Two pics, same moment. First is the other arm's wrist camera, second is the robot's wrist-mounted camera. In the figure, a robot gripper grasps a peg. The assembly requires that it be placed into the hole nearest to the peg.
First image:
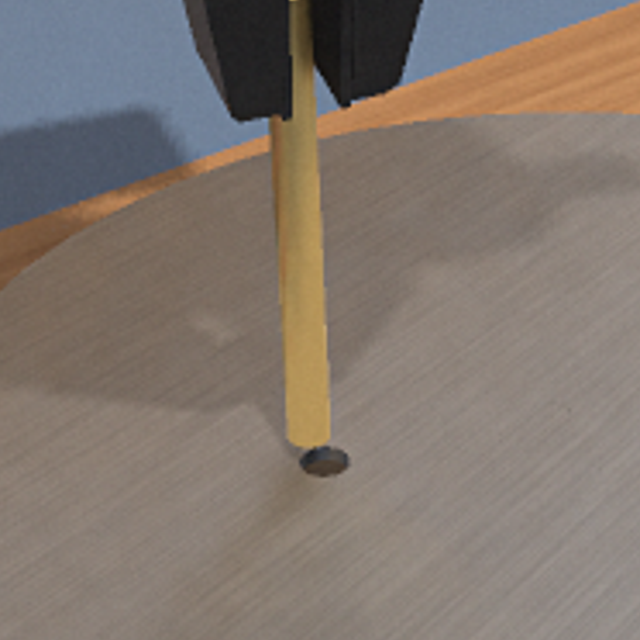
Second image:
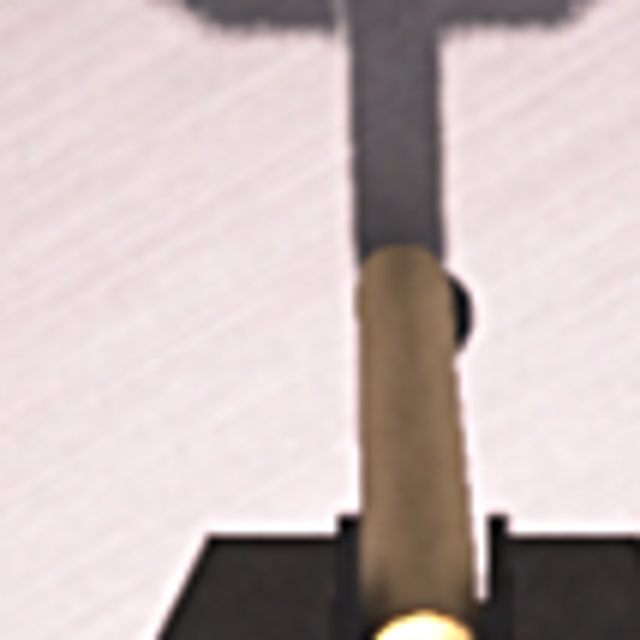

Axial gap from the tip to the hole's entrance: 2.2 mm
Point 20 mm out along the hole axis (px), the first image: [316, 301]
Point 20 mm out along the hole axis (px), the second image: [431, 444]

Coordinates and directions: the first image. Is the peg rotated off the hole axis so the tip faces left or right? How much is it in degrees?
0.0°
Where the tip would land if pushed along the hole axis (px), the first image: [310, 453]
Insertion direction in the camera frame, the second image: [-0.02, -0.38, 0.93]
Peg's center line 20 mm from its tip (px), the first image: [300, 275]
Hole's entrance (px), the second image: [421, 316]
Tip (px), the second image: [402, 290]
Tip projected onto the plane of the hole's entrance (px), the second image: [401, 277]
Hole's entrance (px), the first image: [324, 461]
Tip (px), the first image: [309, 436]

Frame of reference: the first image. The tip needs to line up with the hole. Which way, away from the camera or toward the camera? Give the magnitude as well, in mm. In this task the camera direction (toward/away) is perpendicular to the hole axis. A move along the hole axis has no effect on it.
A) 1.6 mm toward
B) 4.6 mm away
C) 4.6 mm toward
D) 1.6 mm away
A

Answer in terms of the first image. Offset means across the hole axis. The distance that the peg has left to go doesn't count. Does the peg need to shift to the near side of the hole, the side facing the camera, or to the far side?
near
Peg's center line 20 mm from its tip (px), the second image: [410, 416]
